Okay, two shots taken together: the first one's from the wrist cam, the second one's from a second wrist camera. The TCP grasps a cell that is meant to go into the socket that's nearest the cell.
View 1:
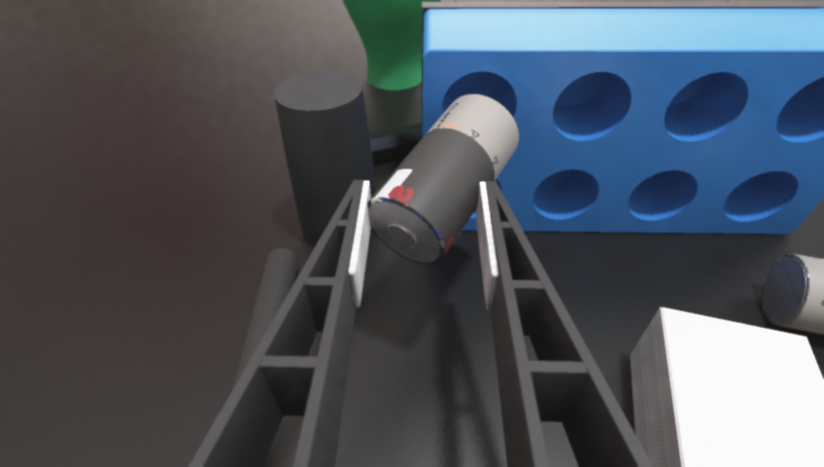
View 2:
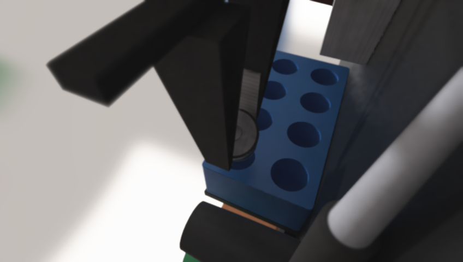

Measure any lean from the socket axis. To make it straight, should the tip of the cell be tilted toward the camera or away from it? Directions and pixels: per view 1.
The tip should be tilted 2° away from the camera.
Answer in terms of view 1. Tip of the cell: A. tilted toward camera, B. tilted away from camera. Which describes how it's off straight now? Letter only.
A
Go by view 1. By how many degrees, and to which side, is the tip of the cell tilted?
31° to the right
